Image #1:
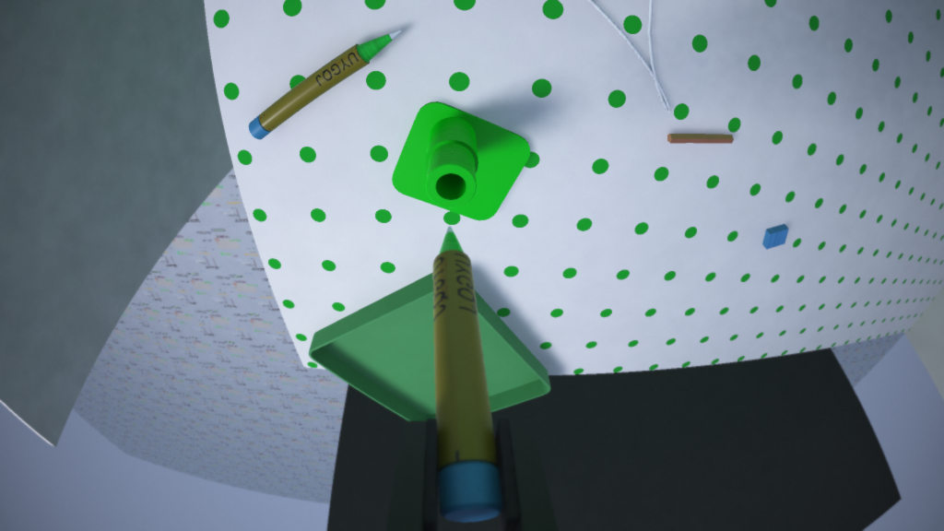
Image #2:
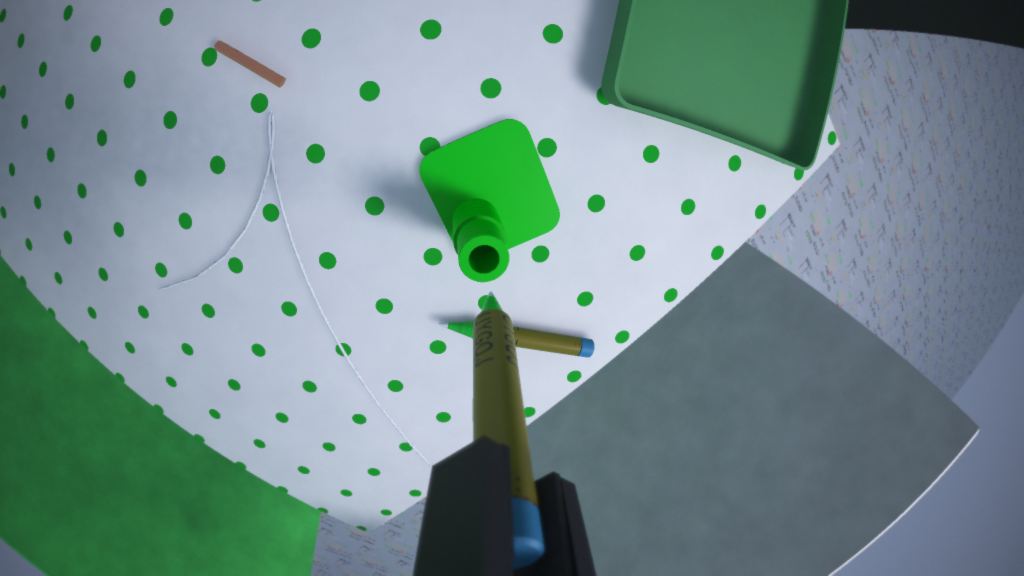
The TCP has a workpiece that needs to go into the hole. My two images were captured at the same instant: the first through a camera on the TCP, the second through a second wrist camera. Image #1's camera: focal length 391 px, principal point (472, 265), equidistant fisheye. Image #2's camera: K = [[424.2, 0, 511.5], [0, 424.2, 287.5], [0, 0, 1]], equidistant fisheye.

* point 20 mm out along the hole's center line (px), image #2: (487, 276)
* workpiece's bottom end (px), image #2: (490, 292)
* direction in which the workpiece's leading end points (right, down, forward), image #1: [-0.08, -0.62, 0.78]
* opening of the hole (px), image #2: (484, 259)
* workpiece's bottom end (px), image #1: (449, 227)
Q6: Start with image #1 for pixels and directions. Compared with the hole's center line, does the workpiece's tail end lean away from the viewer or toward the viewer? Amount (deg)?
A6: toward, 3 degrees
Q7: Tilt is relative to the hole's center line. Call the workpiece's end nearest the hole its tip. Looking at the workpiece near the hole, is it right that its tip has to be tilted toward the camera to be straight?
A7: Yes
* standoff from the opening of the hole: 34.9 mm
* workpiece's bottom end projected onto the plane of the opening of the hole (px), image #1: (450, 186)
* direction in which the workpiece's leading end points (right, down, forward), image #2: [-0.07, -0.45, 0.89]
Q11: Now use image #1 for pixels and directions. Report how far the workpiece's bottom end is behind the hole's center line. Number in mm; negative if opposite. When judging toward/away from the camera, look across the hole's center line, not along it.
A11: -0.3
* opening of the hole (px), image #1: (451, 186)
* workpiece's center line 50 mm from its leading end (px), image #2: (495, 366)
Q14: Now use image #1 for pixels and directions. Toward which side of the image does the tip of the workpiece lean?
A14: Left
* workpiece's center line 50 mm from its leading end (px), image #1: (455, 312)
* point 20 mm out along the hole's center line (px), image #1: (450, 208)
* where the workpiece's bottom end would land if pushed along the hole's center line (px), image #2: (483, 260)
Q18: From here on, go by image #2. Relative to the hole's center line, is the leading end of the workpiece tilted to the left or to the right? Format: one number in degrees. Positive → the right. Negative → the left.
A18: 4
